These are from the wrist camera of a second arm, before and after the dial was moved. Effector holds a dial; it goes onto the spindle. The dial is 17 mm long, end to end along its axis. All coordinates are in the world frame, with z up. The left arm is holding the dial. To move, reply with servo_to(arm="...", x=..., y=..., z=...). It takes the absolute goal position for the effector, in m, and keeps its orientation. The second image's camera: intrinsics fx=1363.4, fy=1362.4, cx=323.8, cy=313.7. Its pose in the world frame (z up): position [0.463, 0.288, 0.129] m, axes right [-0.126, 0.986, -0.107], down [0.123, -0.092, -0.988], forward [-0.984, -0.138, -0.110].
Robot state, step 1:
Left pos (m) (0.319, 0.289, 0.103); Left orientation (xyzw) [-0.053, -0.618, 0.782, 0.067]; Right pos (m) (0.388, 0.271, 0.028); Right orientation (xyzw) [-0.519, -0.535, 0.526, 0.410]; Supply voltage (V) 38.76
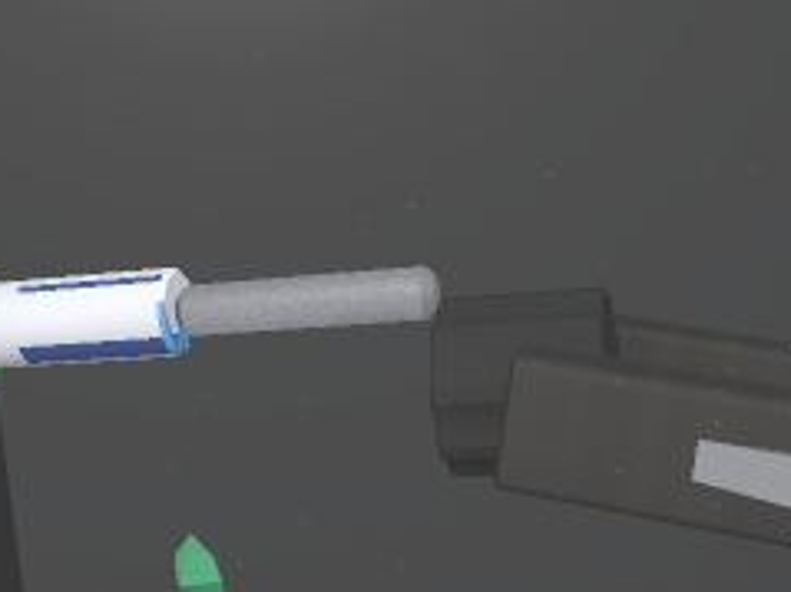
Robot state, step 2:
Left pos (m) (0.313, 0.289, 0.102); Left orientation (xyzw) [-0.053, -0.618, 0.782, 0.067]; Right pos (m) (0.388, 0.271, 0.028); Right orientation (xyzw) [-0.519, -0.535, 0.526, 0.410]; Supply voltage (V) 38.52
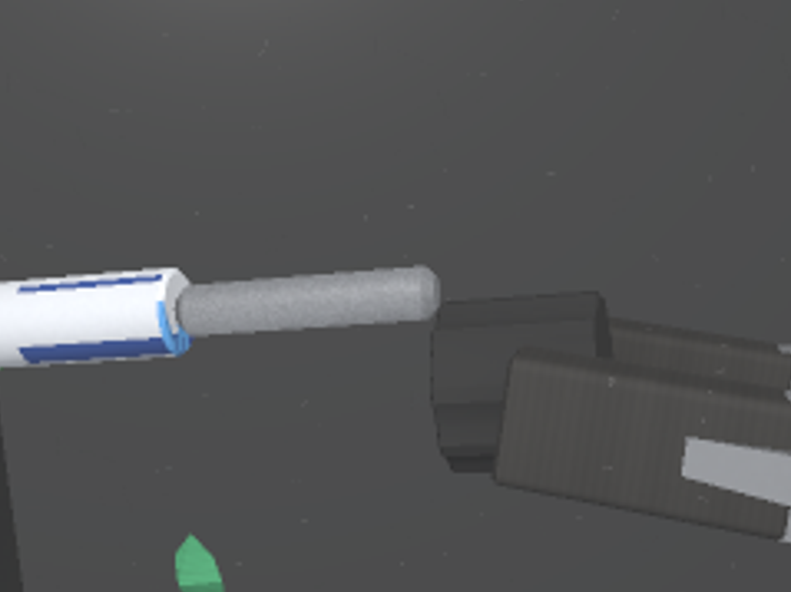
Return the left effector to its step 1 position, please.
servo_to(arm="left", x=0.319, y=0.289, z=0.103)
